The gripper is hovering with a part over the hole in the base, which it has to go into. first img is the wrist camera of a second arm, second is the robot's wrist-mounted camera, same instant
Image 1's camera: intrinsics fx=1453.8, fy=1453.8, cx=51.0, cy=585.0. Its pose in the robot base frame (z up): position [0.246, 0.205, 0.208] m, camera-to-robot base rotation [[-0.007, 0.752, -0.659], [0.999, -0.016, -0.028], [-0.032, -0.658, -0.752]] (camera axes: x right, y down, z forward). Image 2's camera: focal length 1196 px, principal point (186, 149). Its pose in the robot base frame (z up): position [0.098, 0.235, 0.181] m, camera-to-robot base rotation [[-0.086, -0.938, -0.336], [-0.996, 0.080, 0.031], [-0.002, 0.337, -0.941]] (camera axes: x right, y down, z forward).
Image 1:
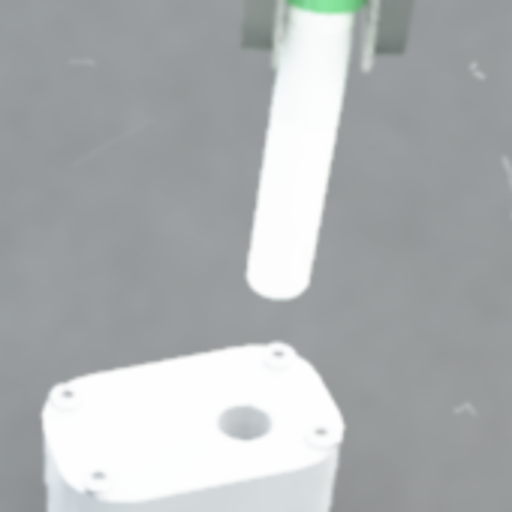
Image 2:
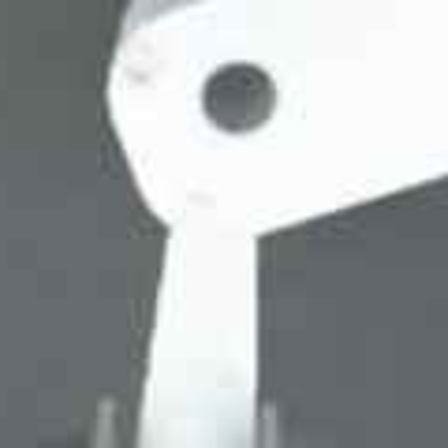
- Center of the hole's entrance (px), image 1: (244, 419)
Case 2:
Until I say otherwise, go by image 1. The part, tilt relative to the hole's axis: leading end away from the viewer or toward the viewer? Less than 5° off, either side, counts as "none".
none
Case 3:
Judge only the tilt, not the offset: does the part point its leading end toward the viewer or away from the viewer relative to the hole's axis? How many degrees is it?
Toward, 3°
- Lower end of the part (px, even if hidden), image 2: (212, 244)
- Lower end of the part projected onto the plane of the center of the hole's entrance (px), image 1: (266, 381)
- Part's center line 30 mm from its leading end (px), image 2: (200, 389)
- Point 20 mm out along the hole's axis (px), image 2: (246, 151)
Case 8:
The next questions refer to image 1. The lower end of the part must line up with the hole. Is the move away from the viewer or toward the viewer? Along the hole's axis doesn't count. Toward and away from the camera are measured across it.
Toward
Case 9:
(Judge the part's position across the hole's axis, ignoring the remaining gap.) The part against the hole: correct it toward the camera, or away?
toward the camera
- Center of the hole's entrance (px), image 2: (240, 100)
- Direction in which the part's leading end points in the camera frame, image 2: [0.06, -0.39, 0.92]
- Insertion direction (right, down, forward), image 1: [0.03, 0.66, 0.75]
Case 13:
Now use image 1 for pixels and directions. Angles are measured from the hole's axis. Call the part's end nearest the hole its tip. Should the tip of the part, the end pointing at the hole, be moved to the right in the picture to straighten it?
Yes
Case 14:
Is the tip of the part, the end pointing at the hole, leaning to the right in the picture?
No
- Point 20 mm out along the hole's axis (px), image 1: (252, 332)
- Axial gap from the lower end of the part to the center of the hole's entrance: 23 mm
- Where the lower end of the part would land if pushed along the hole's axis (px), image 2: (209, 175)
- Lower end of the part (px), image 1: (276, 282)
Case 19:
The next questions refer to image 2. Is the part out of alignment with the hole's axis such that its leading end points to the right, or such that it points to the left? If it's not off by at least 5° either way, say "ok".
ok
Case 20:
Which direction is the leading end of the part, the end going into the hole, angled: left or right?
right
